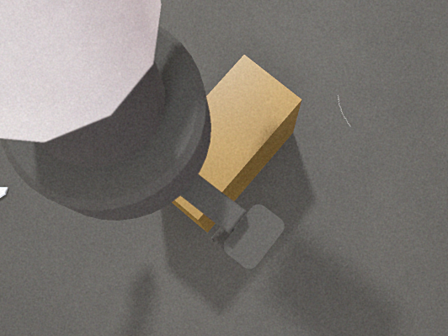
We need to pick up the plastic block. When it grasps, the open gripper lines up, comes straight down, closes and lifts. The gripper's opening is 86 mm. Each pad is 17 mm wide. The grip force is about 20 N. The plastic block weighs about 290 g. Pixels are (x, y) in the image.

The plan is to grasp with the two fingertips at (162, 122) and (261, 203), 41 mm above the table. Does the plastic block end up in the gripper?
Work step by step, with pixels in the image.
Way in: clear.
The fingers overlap it by 29 mm from their tips.
Width at the pads: 46 mm
Once gripped, the pads press on it head-on.
Weight: about 290 g
Center of mass: (224, 149), 13 mm horizontally from the middle of where it's gripped
The pads can hold that.
Answer: Yes.
